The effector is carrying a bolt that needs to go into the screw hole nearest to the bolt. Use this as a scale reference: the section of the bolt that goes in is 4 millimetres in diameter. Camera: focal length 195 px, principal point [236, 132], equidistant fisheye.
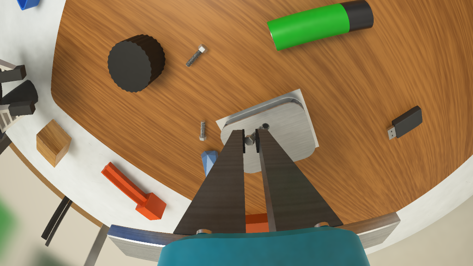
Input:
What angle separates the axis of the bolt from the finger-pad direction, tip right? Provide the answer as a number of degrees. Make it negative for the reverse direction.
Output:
31
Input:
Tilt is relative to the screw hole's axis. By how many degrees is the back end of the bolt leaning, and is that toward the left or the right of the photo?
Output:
21°, toward the left.
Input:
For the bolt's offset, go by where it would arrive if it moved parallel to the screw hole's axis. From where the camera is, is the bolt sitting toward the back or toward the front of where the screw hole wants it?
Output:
front
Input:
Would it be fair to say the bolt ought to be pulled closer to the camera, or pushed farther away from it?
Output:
pushed
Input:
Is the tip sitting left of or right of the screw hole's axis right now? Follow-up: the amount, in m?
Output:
Left, 0.003 m
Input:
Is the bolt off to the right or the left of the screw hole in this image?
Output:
The left
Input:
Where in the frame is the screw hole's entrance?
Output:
[265, 126]
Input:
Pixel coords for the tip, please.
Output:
[261, 128]
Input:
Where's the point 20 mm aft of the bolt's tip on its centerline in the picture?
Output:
[248, 141]
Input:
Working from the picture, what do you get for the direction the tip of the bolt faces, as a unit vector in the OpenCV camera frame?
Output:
[0.52, -0.44, 0.74]
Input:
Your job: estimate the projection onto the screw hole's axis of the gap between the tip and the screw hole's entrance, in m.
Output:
0.010 m
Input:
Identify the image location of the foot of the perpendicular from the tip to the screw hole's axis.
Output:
[264, 133]
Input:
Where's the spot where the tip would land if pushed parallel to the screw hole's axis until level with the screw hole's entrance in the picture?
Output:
[262, 122]
